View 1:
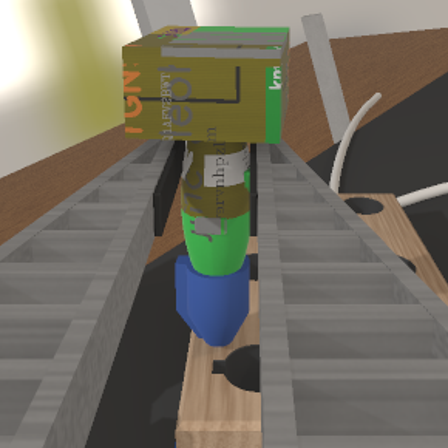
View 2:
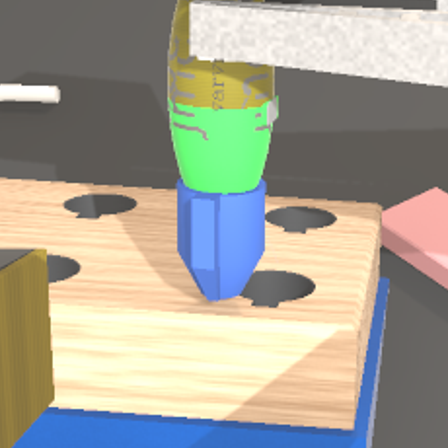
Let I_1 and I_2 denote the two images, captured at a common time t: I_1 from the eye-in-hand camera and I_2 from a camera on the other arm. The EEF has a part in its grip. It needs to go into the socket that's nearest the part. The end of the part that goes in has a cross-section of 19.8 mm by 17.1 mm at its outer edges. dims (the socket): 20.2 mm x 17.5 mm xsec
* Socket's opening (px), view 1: [257, 366]
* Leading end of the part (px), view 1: [218, 337]
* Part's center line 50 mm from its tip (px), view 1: [217, 165]
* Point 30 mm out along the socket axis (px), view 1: [257, 261]
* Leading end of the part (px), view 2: [221, 291]
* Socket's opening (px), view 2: [272, 285]
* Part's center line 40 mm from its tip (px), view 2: [221, 94]
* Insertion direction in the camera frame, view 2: [-0.05, 0.93, 0.35]
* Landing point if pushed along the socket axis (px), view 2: [221, 301]
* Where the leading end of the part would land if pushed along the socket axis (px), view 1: [218, 344]

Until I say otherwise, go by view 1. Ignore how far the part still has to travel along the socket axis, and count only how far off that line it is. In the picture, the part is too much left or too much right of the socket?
Too much left

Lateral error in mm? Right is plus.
-10.3 mm

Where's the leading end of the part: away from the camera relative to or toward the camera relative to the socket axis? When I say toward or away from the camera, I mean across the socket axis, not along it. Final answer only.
Away

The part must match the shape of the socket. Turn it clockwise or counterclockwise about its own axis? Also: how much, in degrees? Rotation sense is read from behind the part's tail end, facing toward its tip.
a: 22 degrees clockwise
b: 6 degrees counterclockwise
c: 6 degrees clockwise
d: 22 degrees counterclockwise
b

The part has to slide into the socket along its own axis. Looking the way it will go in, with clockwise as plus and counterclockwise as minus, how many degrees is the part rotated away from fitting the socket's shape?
+6°
